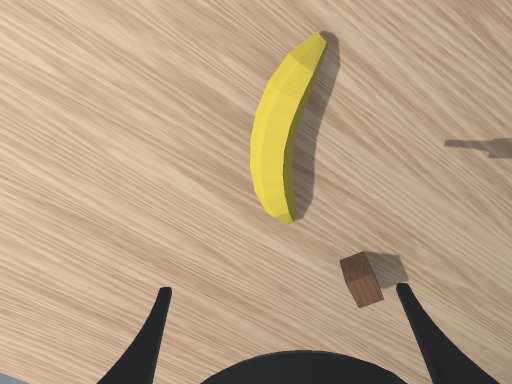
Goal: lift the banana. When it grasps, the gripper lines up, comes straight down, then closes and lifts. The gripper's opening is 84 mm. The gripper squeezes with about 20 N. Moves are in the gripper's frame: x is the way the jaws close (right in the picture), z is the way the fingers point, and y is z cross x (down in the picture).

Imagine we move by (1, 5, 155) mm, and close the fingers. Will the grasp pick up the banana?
Yes.

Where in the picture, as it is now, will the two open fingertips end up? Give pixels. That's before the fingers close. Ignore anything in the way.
(210, 139) and (329, 137)

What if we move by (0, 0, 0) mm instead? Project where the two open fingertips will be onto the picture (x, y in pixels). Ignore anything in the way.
(171, 290) and (396, 286)

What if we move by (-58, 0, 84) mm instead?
(91, 184) and (245, 181)
